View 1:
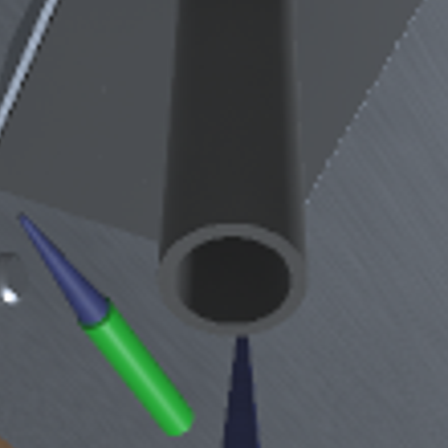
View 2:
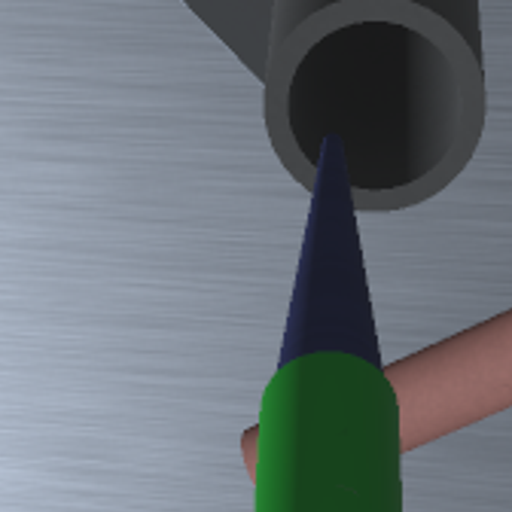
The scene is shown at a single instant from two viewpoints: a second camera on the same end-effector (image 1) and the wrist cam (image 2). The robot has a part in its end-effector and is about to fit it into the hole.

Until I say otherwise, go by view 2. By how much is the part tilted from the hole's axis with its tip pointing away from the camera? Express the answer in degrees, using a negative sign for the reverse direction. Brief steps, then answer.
If it were straight, the part would be seen about 25° from end-on
It's seen about 25° from end-on
Its back end leans 25 - 25 = 0°
Answer: 0
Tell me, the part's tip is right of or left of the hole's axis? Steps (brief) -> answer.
Tip at (332, 142), hole at (374, 108)
Gap along the axis ≈ 6.0 mm
Pushed straight in, it lands at (334, 106)
Its miss has a component of 40.0 px left
Scale that way ≈ 13.61 px/mm
Offset = 40.0 / 13.61 = 2.9 mm
Answer: Left
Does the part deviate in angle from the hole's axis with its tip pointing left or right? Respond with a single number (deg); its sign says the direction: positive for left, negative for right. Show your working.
Tip at (332, 142)
30 mm back along its center line: (330, 364)
If it were straight, that would be at (321, 363)
The difference has a component of 8.8 px right
At about 16.59 px/mm, that's 8.8 / 16.59 = 0.5 mm
Its back end leans asin(0.5 / 30) = 1° that way, so its tip points left
Answer: 1
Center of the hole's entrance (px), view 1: (232, 281)
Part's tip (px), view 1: (242, 339)
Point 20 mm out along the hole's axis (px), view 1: (231, 423)
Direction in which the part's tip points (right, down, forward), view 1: [0.01, -0.51, 0.86]
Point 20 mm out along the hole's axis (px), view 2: (372, 238)
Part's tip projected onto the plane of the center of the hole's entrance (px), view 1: (242, 300)
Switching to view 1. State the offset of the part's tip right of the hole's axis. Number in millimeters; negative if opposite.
1.1
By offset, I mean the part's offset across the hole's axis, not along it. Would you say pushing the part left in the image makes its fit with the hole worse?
No
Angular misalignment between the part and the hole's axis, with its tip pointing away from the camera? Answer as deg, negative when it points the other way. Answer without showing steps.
1
